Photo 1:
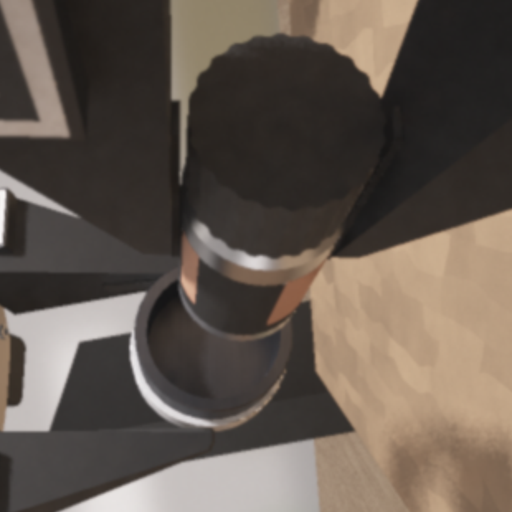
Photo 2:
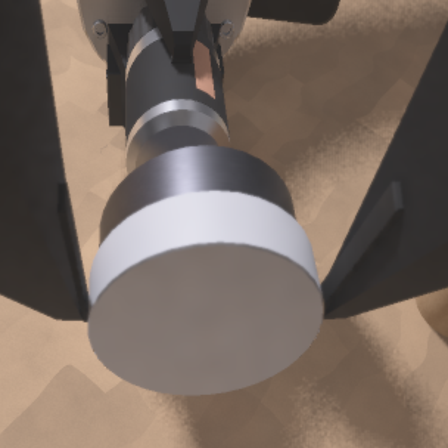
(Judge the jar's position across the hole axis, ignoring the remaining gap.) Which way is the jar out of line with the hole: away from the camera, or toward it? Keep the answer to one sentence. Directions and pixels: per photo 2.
It is out of line away from the camera.
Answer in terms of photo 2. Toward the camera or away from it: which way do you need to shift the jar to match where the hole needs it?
Toward
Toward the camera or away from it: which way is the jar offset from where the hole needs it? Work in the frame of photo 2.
Away
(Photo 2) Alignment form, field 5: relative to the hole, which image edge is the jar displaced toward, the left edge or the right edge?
Left edge
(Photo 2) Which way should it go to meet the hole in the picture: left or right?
Right
